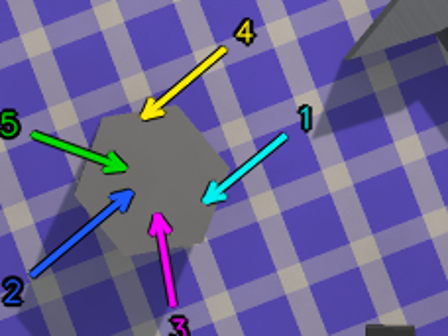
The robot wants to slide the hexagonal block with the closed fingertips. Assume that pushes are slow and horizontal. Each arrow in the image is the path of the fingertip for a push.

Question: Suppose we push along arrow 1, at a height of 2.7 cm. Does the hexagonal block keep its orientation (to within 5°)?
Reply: No

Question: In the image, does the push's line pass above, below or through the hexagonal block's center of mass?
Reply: Below it

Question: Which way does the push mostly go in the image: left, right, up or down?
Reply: left

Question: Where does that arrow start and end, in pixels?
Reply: From [283, 136] to [206, 200]
